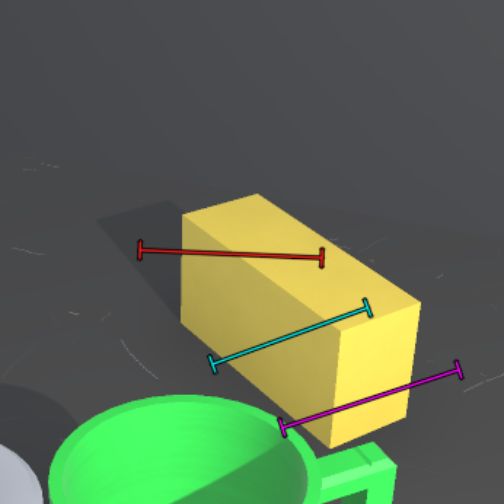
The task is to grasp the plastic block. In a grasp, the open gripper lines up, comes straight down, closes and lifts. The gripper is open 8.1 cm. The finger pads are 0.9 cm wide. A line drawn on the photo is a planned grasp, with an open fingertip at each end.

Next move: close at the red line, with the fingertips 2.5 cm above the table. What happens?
It slips out as the fingers close.
